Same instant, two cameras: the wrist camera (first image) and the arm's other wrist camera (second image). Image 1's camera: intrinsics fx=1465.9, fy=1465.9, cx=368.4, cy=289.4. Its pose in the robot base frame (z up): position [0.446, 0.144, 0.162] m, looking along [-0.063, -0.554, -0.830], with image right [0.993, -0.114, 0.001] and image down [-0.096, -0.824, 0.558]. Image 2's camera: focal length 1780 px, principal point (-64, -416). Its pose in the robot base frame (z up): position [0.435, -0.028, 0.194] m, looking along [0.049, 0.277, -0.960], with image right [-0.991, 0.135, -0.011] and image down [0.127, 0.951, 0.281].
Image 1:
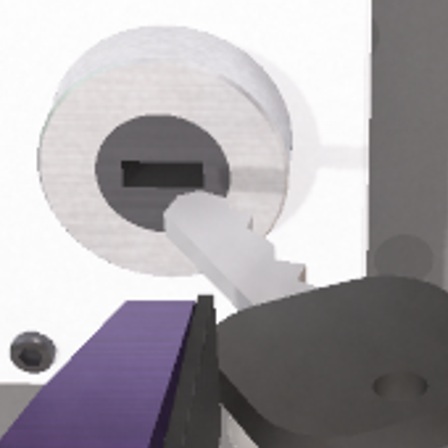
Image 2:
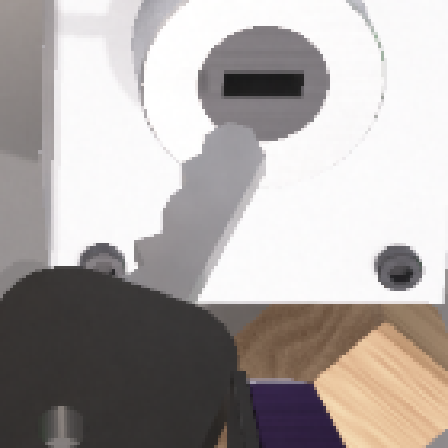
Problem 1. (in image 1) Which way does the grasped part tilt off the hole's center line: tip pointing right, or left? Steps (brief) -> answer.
Tip at (190, 204)
30 mm back along its center line: (333, 341)
If it were straight, that would be at (151, 400)
The difference has a component of 165.1 px right
At about 12.75 px/mm, that's 165.1 / 12.75 = 12.9 mm
Its rear end leans asin(12.9 / 30) = 25° that way, so its tip points left
=> Left
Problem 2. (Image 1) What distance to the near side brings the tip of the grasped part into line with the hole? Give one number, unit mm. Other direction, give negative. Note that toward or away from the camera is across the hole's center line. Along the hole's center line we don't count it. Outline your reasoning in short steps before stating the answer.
Image 1: tip at (190, 204), hole at (162, 174)
Image 2: tip at (239, 134), hole at (263, 84)
Let g be the gap along the axis, d the offset away from image 1's camera, and s the offset to the right in image 1
s ≈ 3.1 mm
In image 1 it looks 2.1 mm out along the axis: 0.51 g + 0.86 d - 0.02 s = 2.1
In image 2 it looks 3.9 mm out along the axis: 0.55 g - 0.72 d - 0.43 s = 3.9
Solving: g = 7.2 mm, d = -1.8 mm
=> -1.8
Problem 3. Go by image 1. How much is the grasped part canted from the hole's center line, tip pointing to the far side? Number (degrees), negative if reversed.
14
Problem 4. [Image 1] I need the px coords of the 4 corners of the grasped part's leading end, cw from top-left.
(178, 195), (199, 190), (201, 212), (180, 217)
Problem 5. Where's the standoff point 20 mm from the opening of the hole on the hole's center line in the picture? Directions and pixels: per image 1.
(136, 286)
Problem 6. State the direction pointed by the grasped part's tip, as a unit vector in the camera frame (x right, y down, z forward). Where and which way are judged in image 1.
[-0.47, -0.41, 0.78]
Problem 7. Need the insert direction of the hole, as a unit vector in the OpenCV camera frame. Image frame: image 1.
[0.00, -0.56, 0.83]
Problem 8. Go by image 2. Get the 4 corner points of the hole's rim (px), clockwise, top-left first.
(223, 71), (304, 71), (302, 97), (222, 96)
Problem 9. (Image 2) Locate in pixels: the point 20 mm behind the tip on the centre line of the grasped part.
(161, 269)
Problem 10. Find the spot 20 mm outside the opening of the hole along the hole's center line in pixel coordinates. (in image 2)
(299, 205)
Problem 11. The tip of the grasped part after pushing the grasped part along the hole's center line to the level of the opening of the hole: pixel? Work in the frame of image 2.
(228, 92)
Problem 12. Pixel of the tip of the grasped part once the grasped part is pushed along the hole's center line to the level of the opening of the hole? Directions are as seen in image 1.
(197, 166)
